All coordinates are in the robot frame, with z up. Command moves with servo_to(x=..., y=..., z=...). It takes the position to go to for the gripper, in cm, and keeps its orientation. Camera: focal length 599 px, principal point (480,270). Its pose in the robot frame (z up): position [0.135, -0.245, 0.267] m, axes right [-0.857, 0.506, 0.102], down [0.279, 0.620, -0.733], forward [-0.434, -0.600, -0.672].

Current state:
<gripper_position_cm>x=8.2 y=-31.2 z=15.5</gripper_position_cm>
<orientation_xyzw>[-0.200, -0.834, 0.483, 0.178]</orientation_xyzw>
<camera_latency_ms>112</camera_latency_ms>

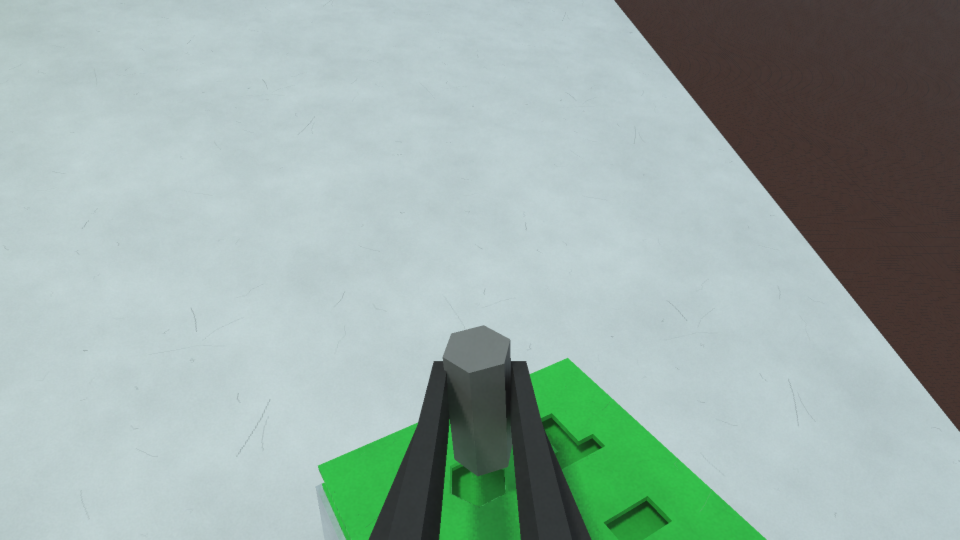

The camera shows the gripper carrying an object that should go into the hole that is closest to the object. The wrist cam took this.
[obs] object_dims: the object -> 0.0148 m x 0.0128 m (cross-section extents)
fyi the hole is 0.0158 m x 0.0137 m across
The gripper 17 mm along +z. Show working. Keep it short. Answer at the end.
Now at x=8.2 y=-31.2 z=15.5
Move by x=0.0 y=0.0 z=1.7
x: 8.2 + 0.0 = 8.2
y: -31.2 + 0.0 = -31.2
z: 15.5 + 1.7 = 17.2
Final answer: servo_to(x=8.2, y=-31.2, z=17.2)
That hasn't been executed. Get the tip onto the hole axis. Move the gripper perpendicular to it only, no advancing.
servo_to(x=8.1, y=-31.6, z=15.4)
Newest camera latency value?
112 ms
